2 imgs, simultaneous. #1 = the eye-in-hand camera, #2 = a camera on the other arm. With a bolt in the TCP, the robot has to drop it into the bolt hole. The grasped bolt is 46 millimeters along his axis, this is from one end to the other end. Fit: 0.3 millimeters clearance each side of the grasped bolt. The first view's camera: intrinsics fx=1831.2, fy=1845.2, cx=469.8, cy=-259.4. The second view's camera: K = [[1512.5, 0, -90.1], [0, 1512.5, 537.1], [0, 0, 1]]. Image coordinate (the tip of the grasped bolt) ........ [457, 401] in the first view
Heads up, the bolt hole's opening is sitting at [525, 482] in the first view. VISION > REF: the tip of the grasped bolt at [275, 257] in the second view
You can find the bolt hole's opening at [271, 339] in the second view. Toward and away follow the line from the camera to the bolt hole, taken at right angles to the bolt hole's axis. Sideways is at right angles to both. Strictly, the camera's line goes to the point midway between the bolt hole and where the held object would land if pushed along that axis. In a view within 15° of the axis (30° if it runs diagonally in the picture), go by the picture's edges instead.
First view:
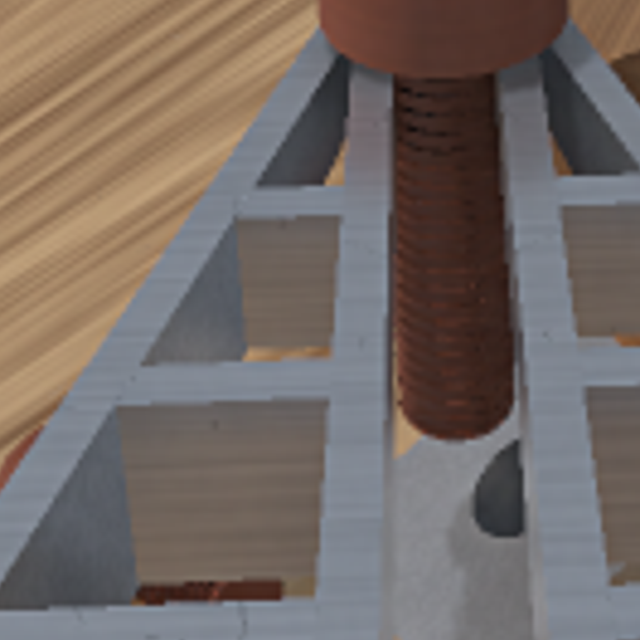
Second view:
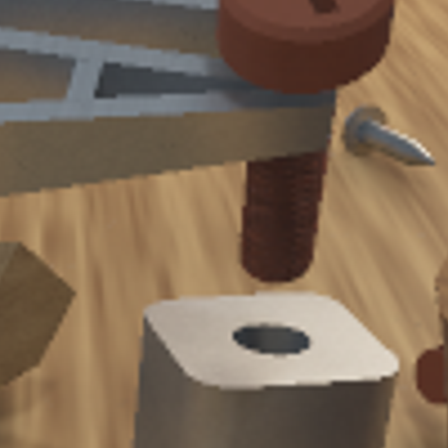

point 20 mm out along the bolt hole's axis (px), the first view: [406, 325]
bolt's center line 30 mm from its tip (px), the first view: [447, 94]
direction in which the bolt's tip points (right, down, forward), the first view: [0.02, 0.92, 0.39]
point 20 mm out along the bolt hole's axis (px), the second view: [290, 197]
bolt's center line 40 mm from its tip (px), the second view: [304, 17]
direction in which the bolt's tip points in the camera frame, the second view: [0.13, 0.51, 0.85]
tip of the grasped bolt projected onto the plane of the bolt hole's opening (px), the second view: [265, 338]
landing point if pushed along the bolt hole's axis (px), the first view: [525, 491]

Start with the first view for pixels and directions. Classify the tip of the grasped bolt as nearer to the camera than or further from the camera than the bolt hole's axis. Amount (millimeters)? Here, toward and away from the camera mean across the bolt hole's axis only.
nearer, 0.8 mm

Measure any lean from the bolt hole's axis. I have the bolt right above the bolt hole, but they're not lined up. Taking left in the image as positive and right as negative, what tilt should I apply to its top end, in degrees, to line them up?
26°

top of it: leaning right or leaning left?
right

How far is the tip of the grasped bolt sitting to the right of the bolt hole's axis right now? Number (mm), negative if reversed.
-0.4
